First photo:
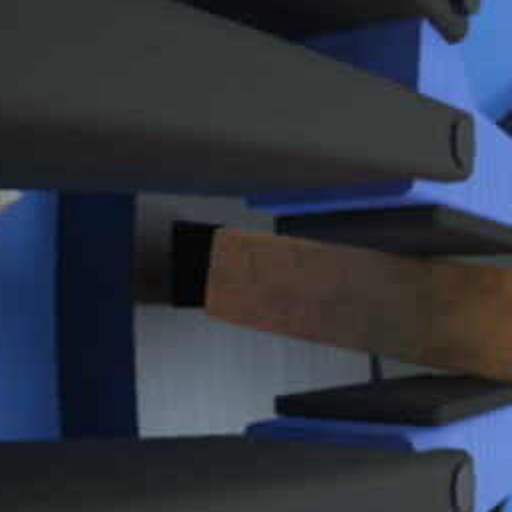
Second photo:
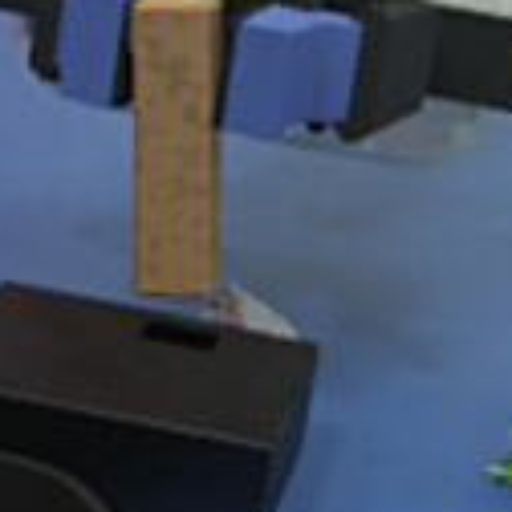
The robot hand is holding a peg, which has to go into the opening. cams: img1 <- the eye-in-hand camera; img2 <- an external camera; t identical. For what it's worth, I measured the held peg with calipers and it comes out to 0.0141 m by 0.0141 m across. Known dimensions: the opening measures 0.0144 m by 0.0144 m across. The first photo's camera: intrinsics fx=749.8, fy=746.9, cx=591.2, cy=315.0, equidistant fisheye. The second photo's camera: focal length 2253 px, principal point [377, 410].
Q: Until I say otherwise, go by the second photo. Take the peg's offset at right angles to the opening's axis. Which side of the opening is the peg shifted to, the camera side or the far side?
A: The far side, 1 mm.
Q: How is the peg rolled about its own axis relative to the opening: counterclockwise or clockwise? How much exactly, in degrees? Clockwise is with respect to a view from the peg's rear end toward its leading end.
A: 1° clockwise
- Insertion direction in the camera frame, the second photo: [-0.18, 0.94, 0.28]
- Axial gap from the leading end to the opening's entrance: 8 mm
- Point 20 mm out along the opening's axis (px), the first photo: [291, 260]
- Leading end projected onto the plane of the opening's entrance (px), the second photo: [171, 333]
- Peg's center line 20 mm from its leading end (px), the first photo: [333, 292]
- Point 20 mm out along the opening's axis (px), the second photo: [196, 233]
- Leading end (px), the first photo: [234, 274]
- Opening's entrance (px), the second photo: [179, 335]
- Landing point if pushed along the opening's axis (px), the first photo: [197, 275]
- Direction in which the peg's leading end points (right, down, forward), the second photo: [-0.02, 0.96, 0.27]
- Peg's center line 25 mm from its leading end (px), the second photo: [178, 158]
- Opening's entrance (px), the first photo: [200, 265]
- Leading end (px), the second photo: [177, 290]
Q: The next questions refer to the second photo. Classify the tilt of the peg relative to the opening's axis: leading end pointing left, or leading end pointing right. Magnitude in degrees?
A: 9° right
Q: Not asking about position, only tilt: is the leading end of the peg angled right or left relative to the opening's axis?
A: Right
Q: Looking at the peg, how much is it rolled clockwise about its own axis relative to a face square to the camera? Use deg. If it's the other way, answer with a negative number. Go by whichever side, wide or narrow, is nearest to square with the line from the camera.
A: 11
